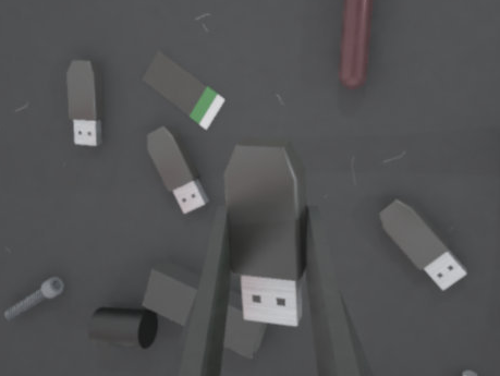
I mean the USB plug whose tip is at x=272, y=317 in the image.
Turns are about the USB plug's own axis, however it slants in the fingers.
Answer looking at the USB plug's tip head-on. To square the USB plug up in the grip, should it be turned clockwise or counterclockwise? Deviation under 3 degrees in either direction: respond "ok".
Clockwise

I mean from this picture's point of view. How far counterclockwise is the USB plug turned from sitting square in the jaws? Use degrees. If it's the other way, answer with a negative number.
-17
